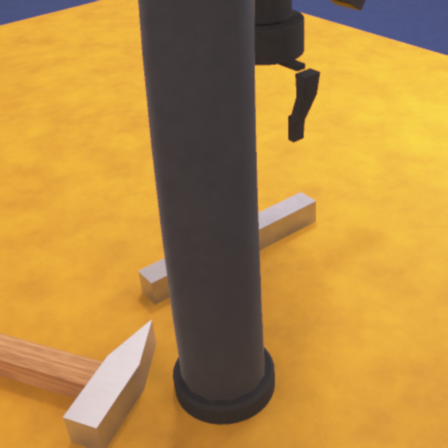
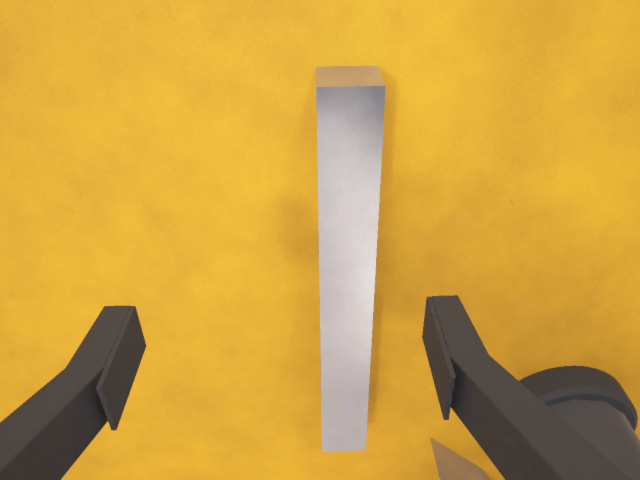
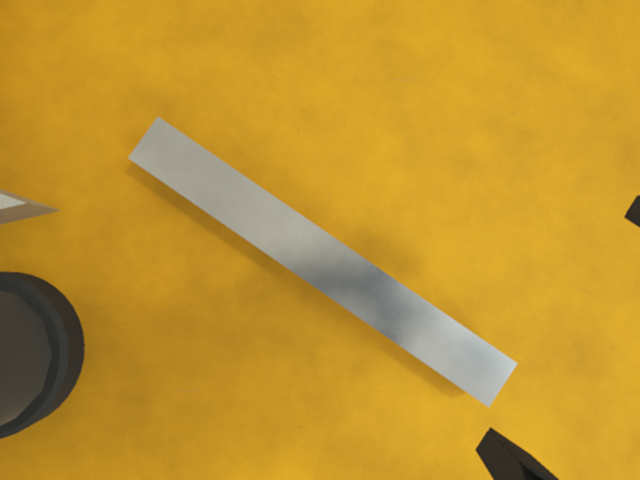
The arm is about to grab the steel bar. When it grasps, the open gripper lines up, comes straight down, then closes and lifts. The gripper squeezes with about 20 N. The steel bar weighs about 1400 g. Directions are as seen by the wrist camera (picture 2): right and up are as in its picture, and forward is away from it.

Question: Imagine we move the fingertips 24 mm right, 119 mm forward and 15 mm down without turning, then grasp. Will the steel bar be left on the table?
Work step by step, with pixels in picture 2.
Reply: Open fingertips: [270, 317] and [425, 313]
Their height above the table: 34 mm
Way in: clear.
Between the pads: nothing. They close 5 mm short of it.
Answer: Yes
